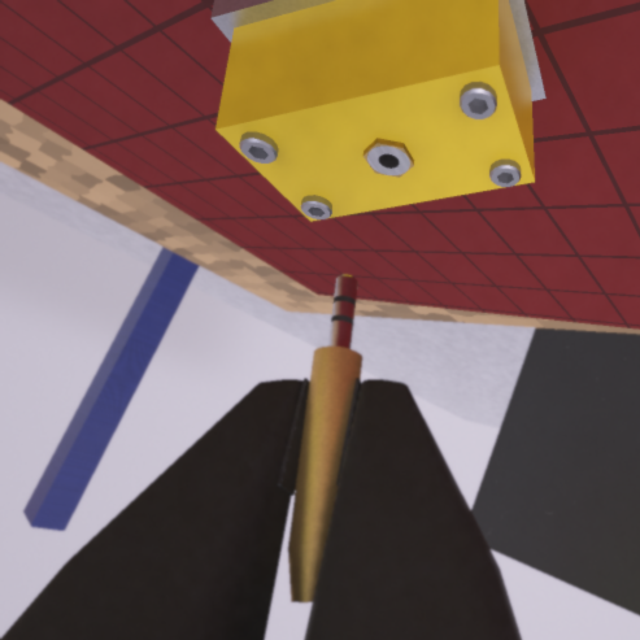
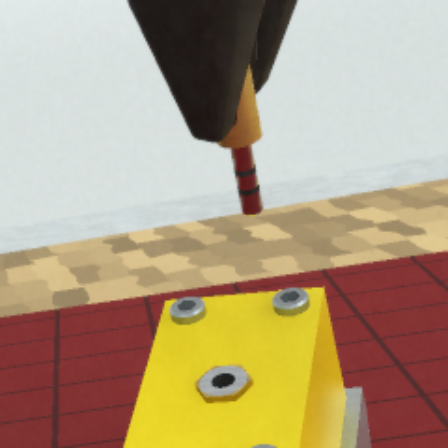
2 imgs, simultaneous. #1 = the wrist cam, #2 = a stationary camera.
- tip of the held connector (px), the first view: (347, 278)
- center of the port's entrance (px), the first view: (388, 161)
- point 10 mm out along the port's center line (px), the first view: (386, 201)
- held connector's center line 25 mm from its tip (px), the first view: (330, 421)
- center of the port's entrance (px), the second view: (223, 380)
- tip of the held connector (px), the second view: (253, 212)
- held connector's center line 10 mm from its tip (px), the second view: (243, 159)
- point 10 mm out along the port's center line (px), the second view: (212, 334)
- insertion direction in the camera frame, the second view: [0.24, 0.84, 0.48]
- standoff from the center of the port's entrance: 33.8 mm
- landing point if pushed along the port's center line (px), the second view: (289, 376)
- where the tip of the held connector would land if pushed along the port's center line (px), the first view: (360, 117)

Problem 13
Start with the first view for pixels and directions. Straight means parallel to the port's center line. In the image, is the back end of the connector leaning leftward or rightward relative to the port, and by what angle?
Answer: Leftward, 2°

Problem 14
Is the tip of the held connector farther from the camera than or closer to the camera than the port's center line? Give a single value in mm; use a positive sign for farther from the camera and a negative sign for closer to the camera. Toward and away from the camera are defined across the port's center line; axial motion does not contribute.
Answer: -10.2

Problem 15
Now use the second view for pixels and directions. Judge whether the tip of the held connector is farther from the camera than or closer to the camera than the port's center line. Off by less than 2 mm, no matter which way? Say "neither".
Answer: closer
